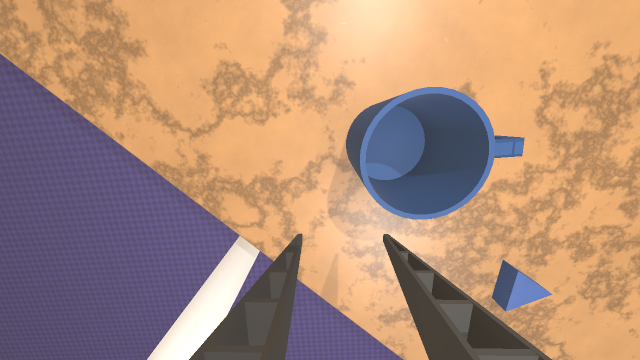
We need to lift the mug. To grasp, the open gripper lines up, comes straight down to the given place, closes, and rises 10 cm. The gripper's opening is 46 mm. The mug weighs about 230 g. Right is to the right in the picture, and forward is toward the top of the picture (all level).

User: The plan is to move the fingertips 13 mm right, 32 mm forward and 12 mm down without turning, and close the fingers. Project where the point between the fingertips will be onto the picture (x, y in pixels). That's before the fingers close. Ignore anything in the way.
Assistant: (364, 178)

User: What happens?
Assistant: The fingers miss it, and close on air.

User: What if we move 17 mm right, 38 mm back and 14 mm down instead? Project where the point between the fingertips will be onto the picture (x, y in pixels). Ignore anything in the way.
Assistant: (365, 279)

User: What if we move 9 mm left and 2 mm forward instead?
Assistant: (326, 233)

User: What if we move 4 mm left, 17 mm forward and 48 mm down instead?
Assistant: (333, 186)

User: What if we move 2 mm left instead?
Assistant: (339, 237)
